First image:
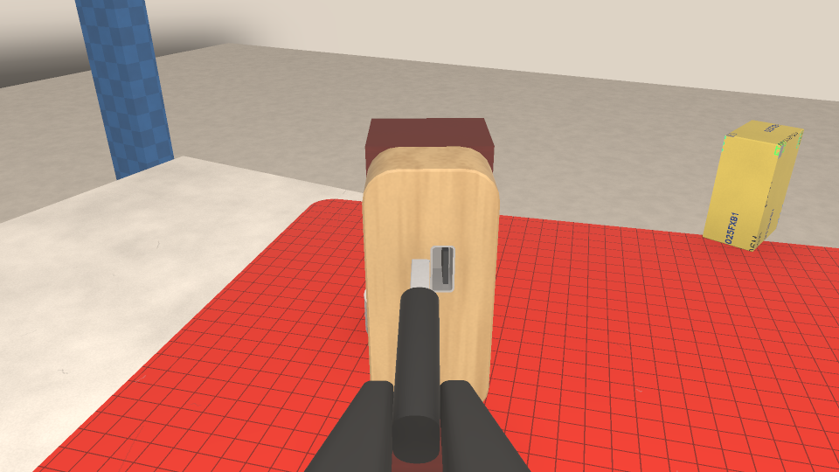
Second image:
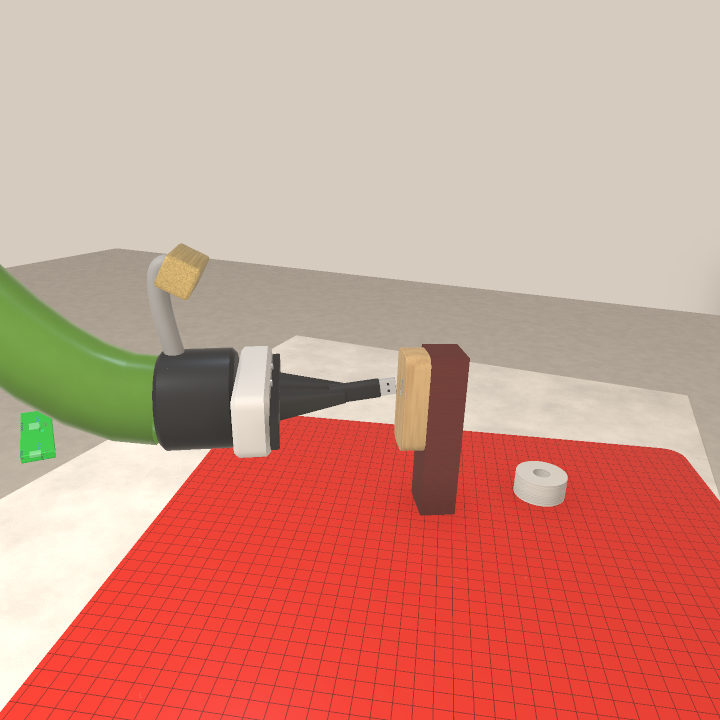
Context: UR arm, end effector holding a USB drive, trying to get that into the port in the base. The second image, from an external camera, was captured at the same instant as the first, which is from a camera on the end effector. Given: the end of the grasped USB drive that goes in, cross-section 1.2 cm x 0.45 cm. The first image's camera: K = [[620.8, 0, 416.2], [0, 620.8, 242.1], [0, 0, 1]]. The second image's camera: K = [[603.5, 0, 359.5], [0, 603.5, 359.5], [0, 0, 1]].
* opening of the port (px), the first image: (442, 269)
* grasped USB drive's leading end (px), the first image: (420, 277)
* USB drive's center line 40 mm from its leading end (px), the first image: (417, 402)
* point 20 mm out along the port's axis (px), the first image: (446, 311)
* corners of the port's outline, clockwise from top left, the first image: (432, 247), (453, 247), (452, 290), (432, 290)
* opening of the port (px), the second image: (401, 387)
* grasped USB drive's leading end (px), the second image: (395, 385)
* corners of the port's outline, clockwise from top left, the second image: (401, 378), (402, 380), (401, 396), (400, 394)
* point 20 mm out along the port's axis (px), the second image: (374, 387)
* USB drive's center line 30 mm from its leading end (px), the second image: (355, 391)
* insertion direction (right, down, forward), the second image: [0.99, -0.01, 0.12]
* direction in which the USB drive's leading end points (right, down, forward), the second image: [0.99, -0.14, 0.05]
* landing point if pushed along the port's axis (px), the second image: (400, 385)
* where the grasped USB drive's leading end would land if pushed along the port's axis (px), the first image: (420, 270)
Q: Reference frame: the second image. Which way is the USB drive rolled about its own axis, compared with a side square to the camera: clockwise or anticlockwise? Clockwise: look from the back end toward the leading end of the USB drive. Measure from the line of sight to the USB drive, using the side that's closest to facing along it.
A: clockwise
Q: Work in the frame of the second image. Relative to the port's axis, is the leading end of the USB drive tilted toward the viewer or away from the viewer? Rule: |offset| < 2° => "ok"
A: toward
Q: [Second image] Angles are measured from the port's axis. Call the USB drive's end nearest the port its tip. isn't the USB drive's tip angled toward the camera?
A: yes
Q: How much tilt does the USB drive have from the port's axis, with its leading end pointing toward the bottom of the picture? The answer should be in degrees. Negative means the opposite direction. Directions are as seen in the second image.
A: -8
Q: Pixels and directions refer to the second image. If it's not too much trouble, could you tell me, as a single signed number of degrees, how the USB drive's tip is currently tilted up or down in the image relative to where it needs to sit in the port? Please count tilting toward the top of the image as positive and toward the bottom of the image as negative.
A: +8°
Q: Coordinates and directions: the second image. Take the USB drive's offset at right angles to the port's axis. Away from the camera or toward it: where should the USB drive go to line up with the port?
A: Toward it
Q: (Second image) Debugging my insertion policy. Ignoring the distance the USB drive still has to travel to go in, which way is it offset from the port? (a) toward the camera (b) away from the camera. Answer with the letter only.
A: b
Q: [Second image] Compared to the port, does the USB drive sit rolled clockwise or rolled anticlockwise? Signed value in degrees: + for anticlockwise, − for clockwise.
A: 0
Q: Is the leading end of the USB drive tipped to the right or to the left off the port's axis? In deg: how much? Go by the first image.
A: right, 2°
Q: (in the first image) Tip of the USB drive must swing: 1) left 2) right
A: 1
